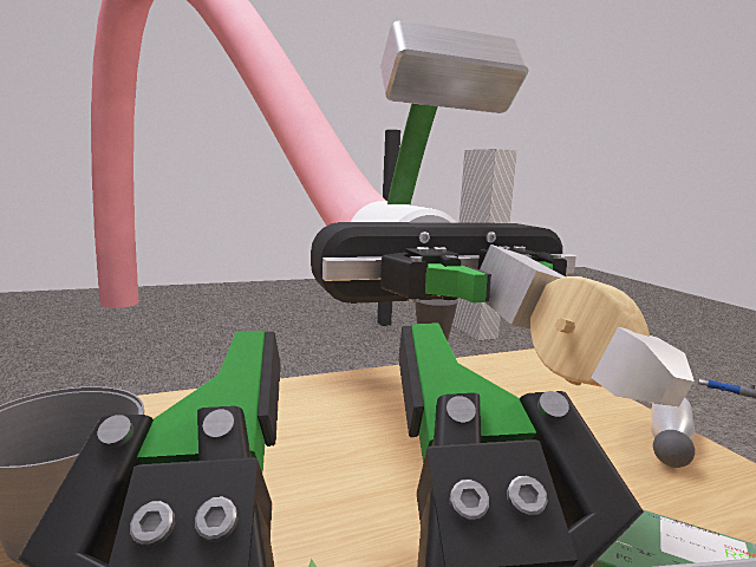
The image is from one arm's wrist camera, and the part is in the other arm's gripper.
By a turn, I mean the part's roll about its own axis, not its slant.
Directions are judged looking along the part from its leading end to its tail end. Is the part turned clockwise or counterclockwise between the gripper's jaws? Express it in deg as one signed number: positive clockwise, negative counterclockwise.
+16

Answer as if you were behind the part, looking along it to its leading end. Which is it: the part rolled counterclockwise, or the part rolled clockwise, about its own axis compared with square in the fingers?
Counterclockwise

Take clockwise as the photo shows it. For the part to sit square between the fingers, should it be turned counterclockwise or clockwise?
Counterclockwise

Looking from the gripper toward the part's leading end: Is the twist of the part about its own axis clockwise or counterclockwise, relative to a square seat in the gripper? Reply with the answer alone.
Counterclockwise
